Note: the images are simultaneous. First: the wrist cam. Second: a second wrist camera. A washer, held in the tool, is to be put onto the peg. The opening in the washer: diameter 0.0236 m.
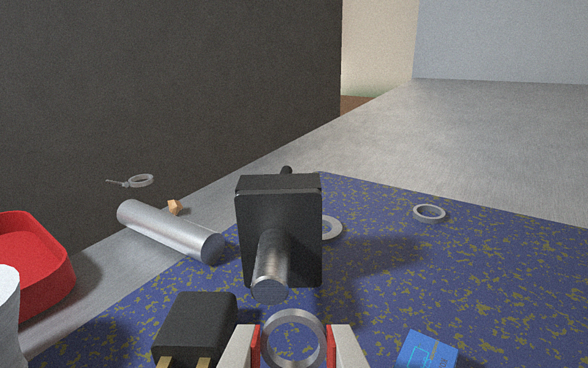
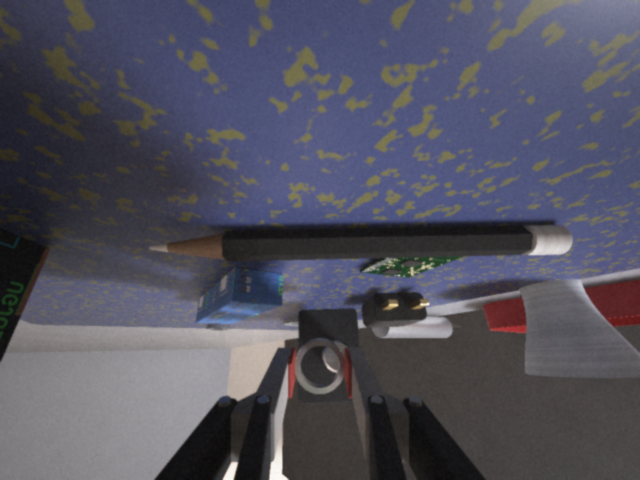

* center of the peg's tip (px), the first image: (269, 292)
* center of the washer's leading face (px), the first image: (293, 338)
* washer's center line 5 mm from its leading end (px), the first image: (293, 345)
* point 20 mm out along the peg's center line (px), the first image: (266, 320)
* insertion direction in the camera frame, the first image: [0.01, -0.41, 0.91]
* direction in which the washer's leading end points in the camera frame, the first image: [0.05, -0.16, 0.99]
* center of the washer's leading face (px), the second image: (319, 363)
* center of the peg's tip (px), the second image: (337, 356)
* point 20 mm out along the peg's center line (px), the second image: (340, 356)
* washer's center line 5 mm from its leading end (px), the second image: (320, 366)
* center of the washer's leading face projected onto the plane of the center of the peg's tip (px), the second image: (319, 362)
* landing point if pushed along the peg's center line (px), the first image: (294, 287)
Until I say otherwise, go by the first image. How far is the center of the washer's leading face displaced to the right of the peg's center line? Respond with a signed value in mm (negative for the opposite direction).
13.7
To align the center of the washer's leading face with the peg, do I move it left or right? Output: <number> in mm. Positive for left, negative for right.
13.7
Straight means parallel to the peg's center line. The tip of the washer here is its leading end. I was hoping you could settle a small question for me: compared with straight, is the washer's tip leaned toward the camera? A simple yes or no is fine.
No
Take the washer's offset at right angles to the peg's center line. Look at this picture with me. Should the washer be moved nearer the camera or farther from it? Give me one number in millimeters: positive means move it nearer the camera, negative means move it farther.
-4.9 mm
